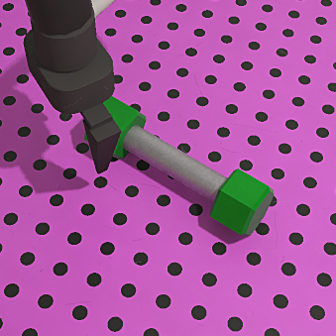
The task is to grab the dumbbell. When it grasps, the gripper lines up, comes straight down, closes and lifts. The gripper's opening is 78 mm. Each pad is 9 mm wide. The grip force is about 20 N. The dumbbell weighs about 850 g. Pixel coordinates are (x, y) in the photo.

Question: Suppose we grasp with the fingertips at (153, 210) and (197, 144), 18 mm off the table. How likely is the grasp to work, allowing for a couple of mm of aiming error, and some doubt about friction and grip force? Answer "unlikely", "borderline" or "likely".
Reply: likely
